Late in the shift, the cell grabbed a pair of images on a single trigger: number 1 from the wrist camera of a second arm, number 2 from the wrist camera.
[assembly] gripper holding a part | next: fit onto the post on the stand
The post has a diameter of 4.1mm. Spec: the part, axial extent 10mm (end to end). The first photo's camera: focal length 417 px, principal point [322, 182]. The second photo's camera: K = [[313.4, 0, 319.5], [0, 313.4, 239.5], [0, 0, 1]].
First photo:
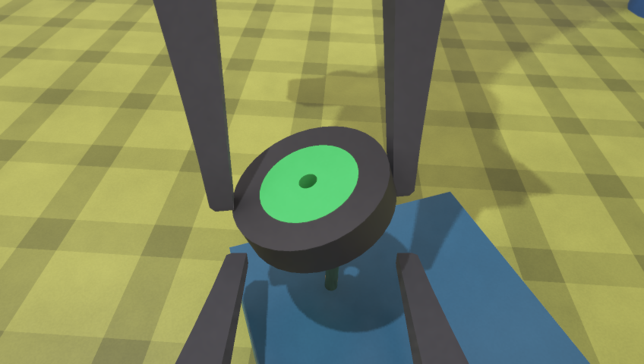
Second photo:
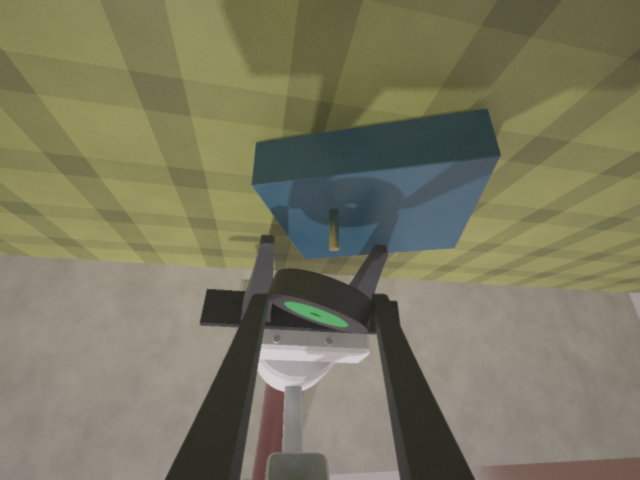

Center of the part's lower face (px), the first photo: [319, 206]
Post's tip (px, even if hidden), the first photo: [333, 250]
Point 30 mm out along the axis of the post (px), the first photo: [339, 174]
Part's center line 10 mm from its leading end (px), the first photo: [308, 181]
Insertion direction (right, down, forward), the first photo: [-0.03, 0.72, 0.69]
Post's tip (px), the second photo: [334, 249]
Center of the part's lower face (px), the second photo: [324, 290]
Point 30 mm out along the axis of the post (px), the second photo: [335, 321]
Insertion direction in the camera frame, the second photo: [0.00, -0.92, 0.40]
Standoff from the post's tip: 17.9 mm
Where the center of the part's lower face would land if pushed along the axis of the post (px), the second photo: [323, 248]
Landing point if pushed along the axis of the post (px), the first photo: [318, 248]
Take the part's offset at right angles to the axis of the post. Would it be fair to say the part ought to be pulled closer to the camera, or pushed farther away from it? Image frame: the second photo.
pushed
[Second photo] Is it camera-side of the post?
Yes.
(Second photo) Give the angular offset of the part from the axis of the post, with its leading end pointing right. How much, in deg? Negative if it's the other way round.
19
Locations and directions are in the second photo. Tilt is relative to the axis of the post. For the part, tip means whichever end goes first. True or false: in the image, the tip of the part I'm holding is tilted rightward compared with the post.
True
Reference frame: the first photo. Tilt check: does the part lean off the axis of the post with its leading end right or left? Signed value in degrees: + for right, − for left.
18
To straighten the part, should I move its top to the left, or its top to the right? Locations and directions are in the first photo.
Top to the right
